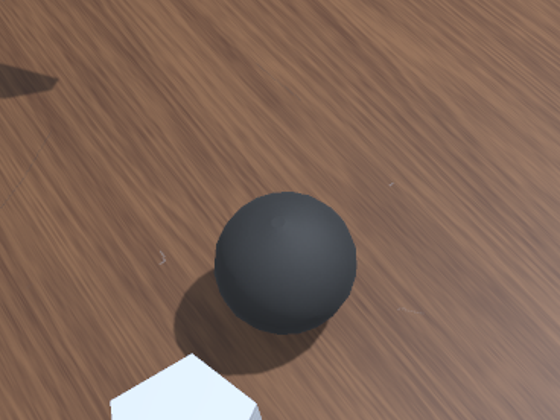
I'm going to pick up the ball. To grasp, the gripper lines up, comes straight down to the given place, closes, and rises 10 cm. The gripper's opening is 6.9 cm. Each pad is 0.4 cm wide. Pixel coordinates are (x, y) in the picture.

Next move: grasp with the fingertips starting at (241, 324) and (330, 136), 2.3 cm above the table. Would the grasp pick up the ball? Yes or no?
Yes
